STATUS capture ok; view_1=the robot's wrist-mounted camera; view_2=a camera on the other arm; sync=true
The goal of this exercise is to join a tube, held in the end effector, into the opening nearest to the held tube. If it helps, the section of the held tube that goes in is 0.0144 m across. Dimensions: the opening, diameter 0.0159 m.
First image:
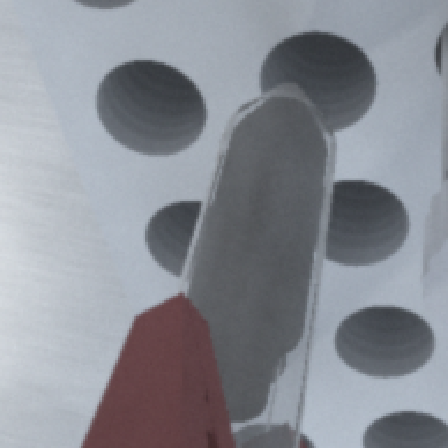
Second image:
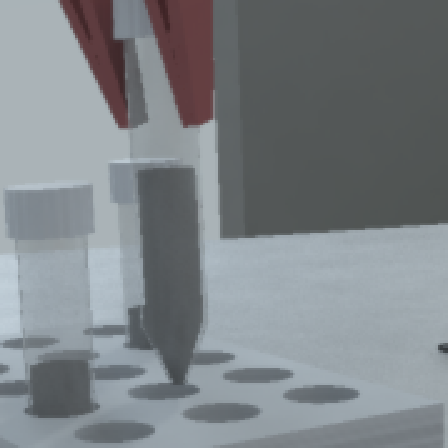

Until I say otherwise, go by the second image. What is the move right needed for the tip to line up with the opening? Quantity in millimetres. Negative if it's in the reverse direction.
-3
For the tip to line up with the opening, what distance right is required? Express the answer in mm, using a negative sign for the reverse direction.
-3
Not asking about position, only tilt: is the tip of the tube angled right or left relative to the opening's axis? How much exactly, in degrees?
right, 1°
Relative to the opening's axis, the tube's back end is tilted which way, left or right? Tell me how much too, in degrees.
left, 1°
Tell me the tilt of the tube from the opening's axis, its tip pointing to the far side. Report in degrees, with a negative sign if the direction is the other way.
+2
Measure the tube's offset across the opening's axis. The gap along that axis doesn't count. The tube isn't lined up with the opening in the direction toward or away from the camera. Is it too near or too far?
Too far
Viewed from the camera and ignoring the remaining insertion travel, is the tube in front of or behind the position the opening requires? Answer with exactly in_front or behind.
behind
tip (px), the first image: (289, 94)
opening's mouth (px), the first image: (318, 83)
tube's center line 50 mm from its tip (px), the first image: (237, 348)
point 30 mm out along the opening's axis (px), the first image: (293, 219)
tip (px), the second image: (178, 383)
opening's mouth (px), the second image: (163, 391)
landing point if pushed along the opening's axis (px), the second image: (178, 388)
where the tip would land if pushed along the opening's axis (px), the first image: (290, 89)
